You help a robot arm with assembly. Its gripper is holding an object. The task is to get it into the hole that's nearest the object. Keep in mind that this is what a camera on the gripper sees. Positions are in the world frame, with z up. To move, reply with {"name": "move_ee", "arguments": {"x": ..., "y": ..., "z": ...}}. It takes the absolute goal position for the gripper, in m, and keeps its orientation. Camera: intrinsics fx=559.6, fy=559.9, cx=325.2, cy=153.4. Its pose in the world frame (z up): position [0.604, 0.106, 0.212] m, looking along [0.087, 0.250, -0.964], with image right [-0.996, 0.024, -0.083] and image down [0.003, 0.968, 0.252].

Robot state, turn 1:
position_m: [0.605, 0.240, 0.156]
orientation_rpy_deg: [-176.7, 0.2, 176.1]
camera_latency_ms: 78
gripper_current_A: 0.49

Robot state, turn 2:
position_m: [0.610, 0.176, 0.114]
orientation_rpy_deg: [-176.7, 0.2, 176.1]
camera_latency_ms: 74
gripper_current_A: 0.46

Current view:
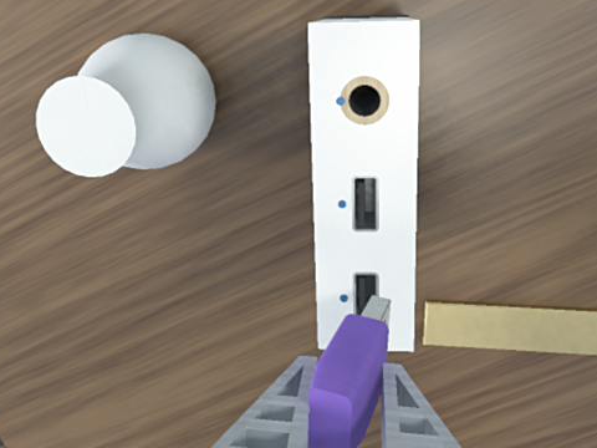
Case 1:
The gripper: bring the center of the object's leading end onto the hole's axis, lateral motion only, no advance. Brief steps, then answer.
Now at [0.610, 0.176, 0.114]
Move by [0.003, -0.001, 0.000]
x: 0.610 + 0.003 = 0.613
y: 0.176 - 0.001 = 0.175
z: 0.114 + 0.000 = 0.114
Answer: {"name": "move_ee", "arguments": {"x": 0.613, "y": 0.175, "z": 0.114}}
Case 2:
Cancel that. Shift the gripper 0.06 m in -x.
{"name": "move_ee", "arguments": {"x": 0.550, "y": 0.176, "z": 0.114}}
